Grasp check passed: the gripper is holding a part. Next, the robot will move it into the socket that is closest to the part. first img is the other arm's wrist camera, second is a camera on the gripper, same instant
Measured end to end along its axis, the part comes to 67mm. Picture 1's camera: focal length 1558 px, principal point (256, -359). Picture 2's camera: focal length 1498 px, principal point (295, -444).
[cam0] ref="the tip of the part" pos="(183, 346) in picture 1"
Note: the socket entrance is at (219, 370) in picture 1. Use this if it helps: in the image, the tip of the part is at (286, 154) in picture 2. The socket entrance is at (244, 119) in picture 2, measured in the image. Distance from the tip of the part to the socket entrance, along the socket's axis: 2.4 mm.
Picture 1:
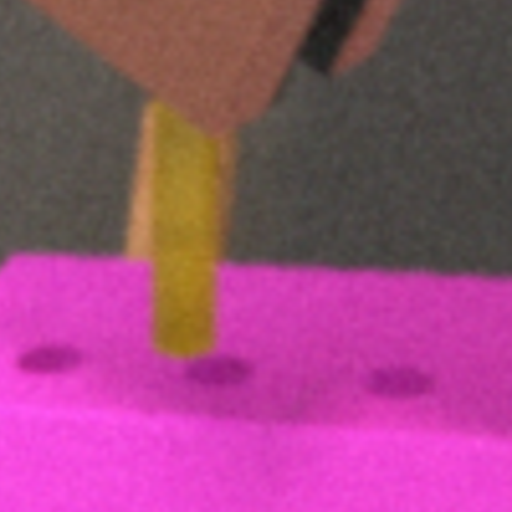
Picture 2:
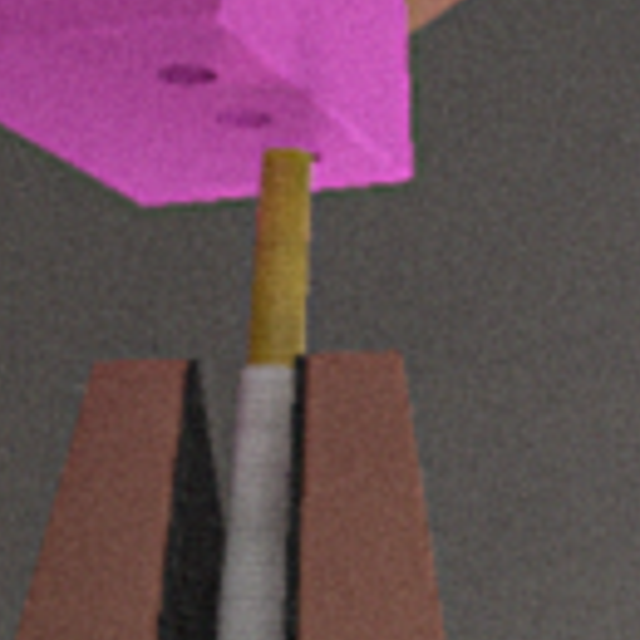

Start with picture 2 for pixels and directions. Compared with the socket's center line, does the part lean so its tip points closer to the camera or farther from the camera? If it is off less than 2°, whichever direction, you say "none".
none

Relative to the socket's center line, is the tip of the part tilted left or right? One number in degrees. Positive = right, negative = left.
3
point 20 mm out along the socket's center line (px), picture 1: (211, 15)
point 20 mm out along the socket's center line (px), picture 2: (235, 435)
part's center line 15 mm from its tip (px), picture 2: (273, 389)
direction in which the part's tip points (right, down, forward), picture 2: [0.05, -0.79, 0.62]
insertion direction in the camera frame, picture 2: [0.01, -0.79, 0.61]
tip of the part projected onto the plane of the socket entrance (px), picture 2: (287, 120)
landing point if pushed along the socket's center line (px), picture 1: (184, 390)
